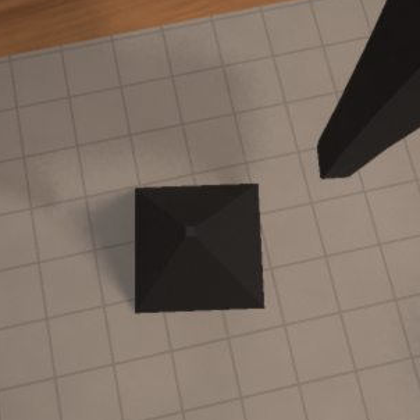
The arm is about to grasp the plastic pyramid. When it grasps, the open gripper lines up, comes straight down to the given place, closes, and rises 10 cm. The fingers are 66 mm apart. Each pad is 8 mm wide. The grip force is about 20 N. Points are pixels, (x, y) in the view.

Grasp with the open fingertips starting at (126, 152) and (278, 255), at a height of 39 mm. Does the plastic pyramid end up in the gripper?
No
